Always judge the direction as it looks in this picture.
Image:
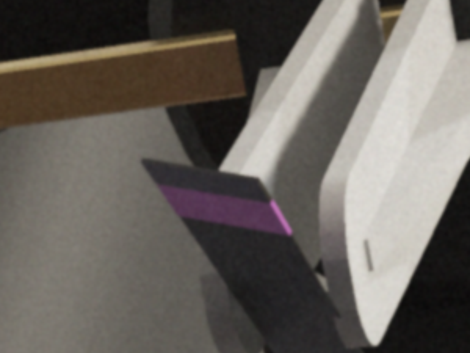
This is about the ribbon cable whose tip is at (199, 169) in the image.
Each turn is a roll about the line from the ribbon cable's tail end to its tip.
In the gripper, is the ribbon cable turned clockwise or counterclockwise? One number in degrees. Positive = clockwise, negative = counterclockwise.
17
